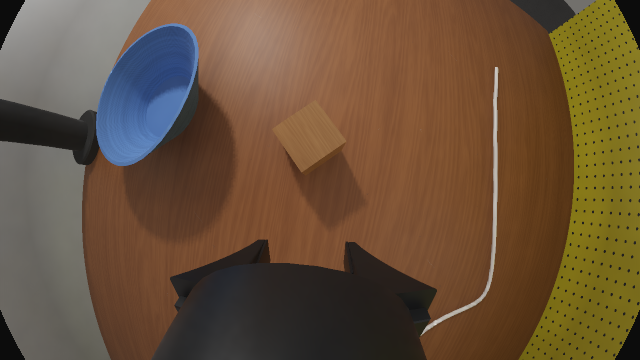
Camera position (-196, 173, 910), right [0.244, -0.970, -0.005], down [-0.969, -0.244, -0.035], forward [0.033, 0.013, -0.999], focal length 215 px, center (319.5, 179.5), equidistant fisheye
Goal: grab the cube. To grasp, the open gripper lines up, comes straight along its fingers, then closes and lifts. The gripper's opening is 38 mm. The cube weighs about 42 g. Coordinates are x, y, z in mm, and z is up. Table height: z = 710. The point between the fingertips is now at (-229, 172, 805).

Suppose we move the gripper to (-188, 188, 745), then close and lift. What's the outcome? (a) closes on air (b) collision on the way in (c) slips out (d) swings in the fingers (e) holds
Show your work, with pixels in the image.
Open fingertips: (281, 171) and (329, 172)
Their height above the table: 35 mm
Way in: clear.
The fingers overlap it by 6 mm from their tips.
They meet a corner or a slope.
That's too steep for friction to hold.
Answer: c
